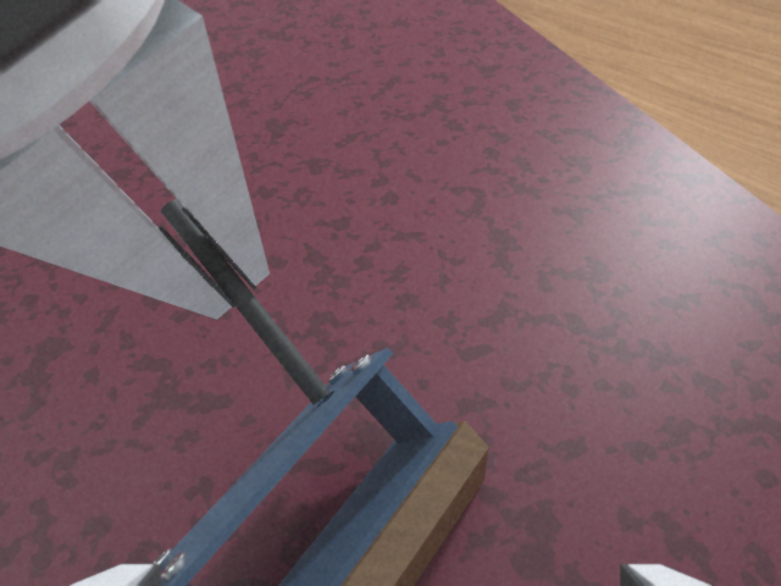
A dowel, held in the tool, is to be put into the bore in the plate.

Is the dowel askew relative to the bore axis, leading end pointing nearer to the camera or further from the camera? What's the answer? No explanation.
nearer
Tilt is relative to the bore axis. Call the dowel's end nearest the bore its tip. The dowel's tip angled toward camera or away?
toward
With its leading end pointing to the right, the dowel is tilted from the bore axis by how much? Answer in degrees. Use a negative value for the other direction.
-4.1
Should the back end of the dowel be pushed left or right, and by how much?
Left, 4.1°
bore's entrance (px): (325, 398)
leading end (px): (322, 398)
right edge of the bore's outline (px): (334, 390)
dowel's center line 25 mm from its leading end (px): (258, 318)
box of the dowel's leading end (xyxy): [313, 391, 330, 405]
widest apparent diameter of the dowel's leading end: 22 px
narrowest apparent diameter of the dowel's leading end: 0 px
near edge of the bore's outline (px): (327, 400)
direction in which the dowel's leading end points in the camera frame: [0.63, 0.77, -0.07]
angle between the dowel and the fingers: 58.6°
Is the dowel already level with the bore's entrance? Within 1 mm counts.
yes
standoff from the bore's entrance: 0.7 mm
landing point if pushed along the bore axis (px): (323, 400)
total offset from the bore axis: 0.6 mm
